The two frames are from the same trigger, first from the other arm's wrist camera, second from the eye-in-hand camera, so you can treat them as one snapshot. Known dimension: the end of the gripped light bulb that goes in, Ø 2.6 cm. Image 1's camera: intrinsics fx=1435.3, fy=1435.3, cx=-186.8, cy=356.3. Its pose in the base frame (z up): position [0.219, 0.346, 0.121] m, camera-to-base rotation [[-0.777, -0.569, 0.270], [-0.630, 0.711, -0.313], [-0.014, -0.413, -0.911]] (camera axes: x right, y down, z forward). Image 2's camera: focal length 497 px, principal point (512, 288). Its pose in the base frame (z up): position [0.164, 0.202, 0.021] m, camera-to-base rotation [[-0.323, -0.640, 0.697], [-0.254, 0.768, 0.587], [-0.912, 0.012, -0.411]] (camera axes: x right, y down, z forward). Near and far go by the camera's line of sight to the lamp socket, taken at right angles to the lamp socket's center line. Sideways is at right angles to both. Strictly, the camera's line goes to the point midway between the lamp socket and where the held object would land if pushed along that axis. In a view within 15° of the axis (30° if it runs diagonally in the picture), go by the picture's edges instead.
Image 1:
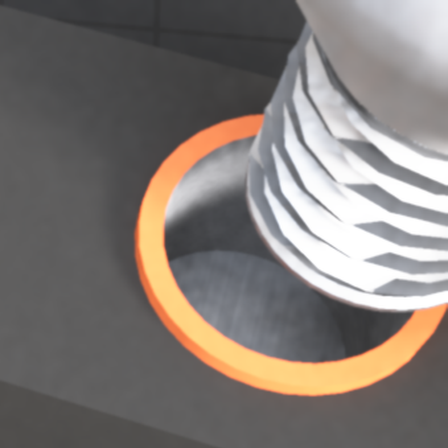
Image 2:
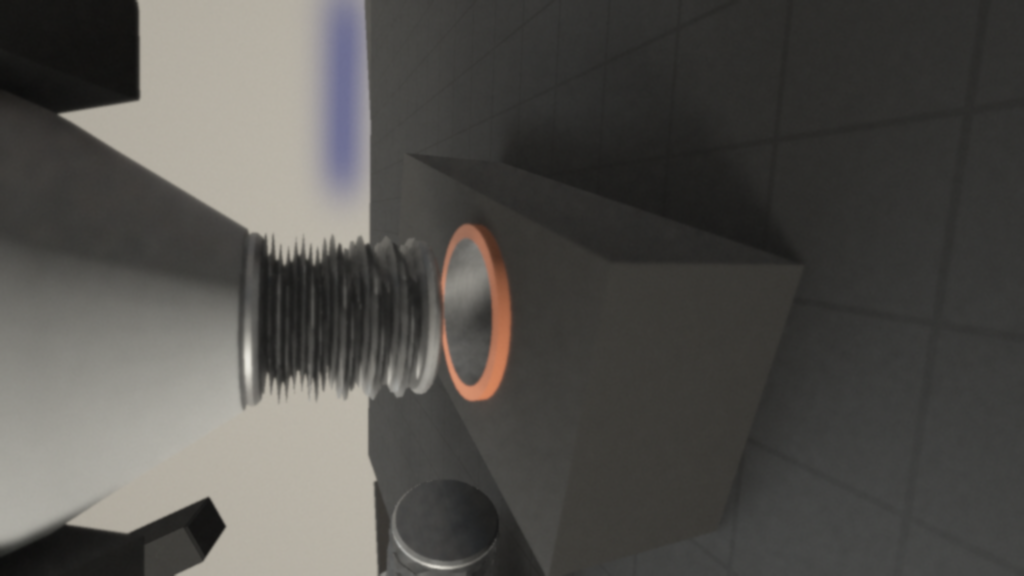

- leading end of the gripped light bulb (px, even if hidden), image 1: (373, 200)
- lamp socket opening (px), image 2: (464, 311)
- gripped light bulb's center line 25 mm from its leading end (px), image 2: (254, 318)
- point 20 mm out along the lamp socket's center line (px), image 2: (350, 315)
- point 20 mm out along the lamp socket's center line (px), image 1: (359, 136)
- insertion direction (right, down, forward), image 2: [0.91, -0.01, 0.41]
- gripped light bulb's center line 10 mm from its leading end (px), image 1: (410, 142)
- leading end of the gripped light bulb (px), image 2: (423, 316)
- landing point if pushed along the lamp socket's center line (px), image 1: (344, 245)
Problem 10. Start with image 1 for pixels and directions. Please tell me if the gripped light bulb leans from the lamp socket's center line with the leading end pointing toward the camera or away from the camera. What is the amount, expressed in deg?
0.9 deg toward
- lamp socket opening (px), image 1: (294, 244)
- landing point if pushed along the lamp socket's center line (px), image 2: (474, 314)
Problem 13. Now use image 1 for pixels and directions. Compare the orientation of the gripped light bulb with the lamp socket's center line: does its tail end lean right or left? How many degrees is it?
1.0 deg left
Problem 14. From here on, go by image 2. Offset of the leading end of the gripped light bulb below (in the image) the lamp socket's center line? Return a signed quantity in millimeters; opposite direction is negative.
0.5
